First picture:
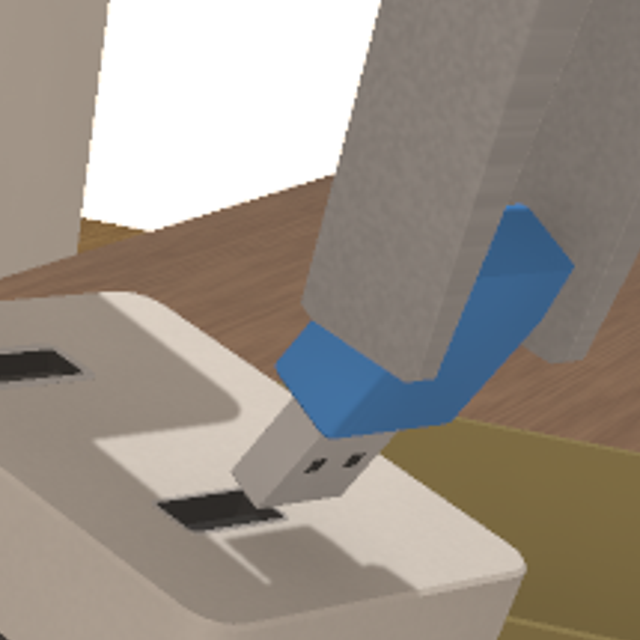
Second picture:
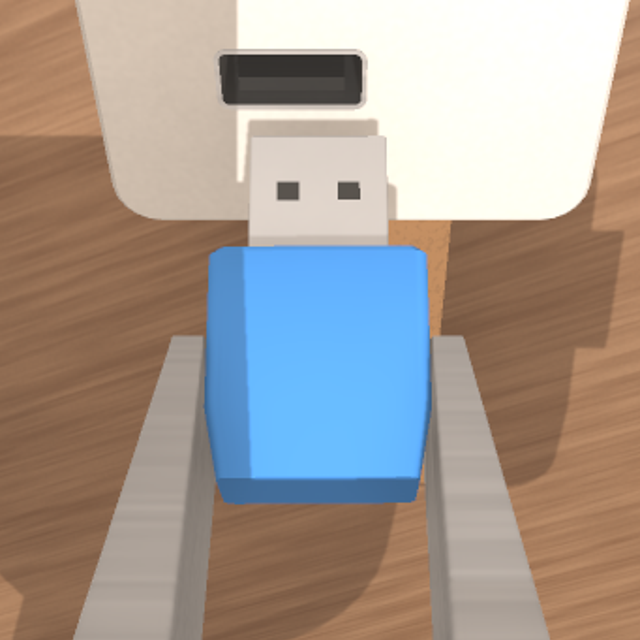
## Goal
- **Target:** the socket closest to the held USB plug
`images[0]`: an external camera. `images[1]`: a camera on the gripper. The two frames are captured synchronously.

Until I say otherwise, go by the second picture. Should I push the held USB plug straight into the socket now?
No. Swing the held USB plug's tail end 19.8° towards the camera, pivoting on its tip. Move the held USB plug 2.7 mm left and 3.7 mm towards the camera. Then push it straight in.
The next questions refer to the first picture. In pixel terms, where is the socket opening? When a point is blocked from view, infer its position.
x=220, y=510
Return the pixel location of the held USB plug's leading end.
x=285, y=484
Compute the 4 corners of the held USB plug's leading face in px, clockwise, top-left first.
x=227, y=471, x=314, y=459, x=341, y=497, x=255, y=510
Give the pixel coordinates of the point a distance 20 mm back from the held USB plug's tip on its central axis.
x=413, y=335
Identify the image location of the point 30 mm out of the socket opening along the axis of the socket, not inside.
x=331, y=213
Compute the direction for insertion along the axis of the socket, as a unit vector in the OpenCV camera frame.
[-0.29, 0.87, 0.40]
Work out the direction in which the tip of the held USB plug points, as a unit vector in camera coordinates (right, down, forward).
[-0.50, 0.65, 0.57]
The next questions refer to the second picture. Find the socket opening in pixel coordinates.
x=291, y=79
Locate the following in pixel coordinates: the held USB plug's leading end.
x=318, y=148
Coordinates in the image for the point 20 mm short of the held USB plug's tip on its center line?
x=318, y=353
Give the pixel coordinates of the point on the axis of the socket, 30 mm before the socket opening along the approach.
x=279, y=319
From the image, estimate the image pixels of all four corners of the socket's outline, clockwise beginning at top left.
x=218, y=53, x=362, y=53, x=361, y=104, x=223, y=104
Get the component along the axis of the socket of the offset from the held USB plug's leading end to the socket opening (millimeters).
4.7
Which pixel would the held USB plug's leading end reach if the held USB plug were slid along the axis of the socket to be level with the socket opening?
x=319, y=116
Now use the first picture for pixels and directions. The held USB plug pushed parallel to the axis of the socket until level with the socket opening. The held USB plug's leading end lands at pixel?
x=268, y=529
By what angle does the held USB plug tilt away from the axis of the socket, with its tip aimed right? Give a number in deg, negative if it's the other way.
-16.5
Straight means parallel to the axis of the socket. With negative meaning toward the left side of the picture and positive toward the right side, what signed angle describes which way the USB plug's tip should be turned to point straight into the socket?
+16.5°
